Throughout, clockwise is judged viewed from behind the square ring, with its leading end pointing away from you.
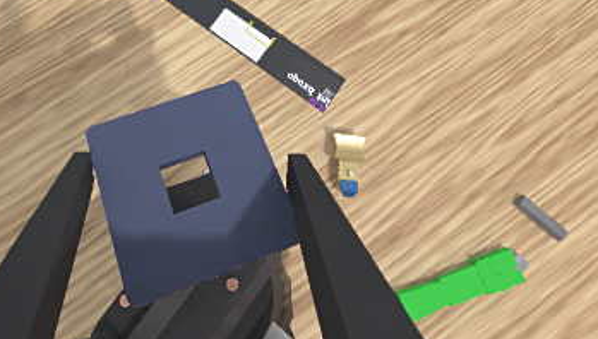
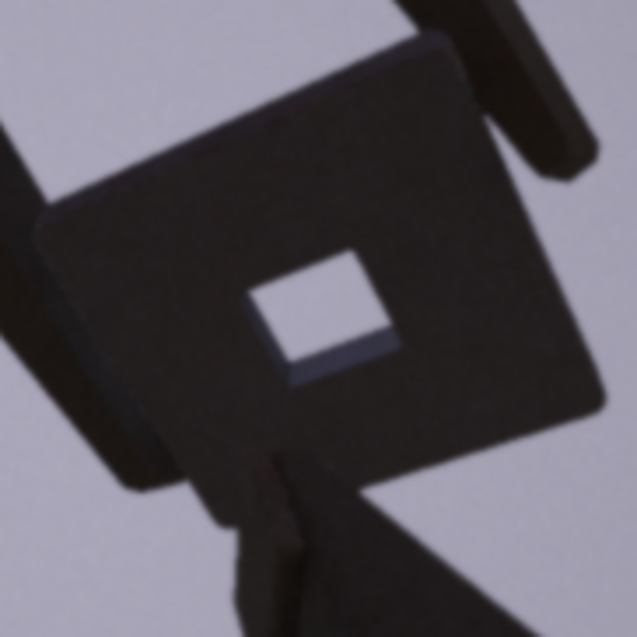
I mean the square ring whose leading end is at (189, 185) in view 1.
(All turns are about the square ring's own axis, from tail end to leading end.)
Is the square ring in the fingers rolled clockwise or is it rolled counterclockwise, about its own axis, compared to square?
counterclockwise

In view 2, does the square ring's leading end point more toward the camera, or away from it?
toward

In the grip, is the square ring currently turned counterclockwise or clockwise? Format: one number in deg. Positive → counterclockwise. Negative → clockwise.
19.8
